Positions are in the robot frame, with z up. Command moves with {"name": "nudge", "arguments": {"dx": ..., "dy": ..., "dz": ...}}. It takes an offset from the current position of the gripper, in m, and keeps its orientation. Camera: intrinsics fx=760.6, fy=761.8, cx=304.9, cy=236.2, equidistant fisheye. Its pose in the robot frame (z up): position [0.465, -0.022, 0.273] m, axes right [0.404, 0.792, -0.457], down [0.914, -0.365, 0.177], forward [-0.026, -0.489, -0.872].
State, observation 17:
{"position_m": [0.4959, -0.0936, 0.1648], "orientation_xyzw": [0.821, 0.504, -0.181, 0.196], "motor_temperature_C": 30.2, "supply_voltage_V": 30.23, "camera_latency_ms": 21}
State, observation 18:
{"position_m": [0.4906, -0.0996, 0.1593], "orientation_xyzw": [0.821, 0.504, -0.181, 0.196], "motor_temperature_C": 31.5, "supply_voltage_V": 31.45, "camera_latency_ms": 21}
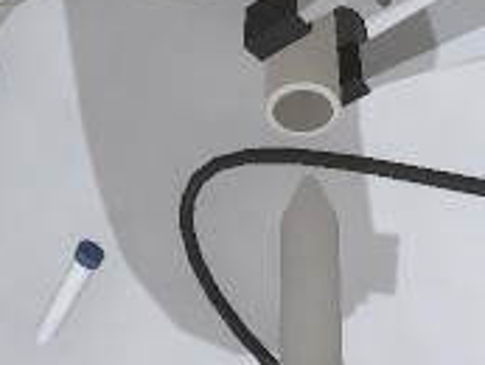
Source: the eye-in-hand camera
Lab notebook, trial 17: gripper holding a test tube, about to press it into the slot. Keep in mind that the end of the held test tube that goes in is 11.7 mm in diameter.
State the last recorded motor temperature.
31.5 C

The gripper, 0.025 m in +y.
{"name": "nudge", "arguments": {"dx": 0.0000, "dy": 0.0250, "dz": 0.0000}}

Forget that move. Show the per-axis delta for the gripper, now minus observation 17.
[-0.0053, -0.0060, -0.0055]
